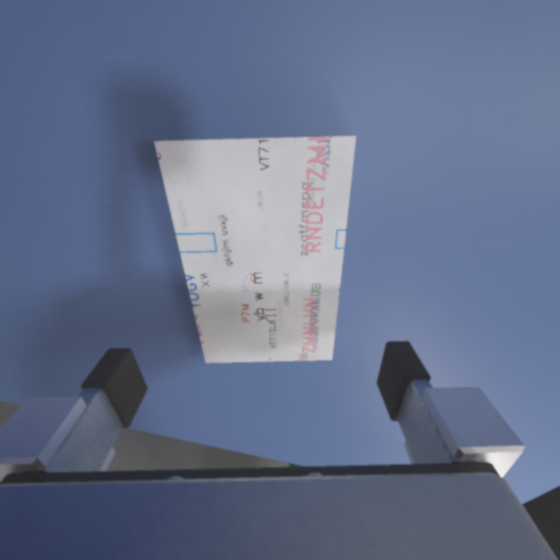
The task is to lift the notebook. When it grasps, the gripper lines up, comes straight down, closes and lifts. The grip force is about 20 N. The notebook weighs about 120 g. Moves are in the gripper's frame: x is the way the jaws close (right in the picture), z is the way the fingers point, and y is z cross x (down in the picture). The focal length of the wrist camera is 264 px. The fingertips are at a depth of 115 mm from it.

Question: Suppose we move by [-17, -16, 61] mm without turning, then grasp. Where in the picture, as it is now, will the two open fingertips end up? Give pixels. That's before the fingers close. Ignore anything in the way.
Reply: [150, 270] and [322, 266]

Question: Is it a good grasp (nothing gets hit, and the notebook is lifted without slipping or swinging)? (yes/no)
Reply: no
